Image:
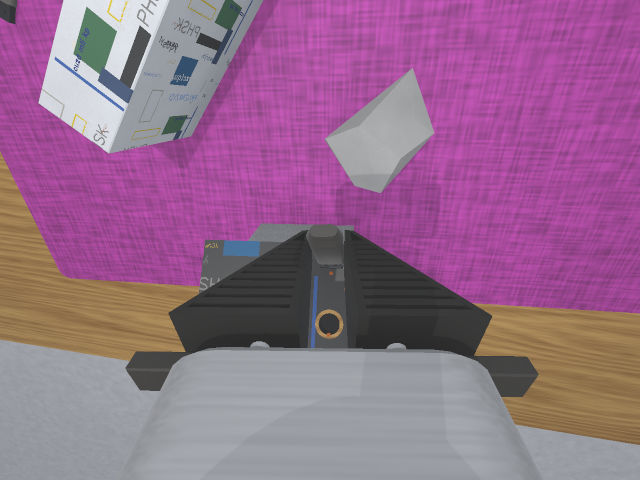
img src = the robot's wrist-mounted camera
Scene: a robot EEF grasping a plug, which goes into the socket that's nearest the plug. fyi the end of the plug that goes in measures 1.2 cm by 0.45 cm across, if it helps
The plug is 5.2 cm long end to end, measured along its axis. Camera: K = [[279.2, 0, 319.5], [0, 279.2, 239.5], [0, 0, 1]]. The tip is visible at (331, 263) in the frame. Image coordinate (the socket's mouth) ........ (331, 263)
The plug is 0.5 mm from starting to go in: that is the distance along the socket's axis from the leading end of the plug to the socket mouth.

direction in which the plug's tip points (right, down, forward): [0.10, 0.32, 0.94]
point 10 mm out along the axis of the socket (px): (330, 261)
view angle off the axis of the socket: 6°
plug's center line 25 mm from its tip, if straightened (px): (328, 258)
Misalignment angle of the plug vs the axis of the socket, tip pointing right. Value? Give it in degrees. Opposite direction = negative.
0
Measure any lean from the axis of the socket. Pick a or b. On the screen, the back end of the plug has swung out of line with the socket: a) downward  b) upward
b
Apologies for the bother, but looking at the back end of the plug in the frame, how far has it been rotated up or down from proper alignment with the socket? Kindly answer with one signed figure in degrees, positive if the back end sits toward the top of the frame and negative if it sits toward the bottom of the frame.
+9°
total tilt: 9°
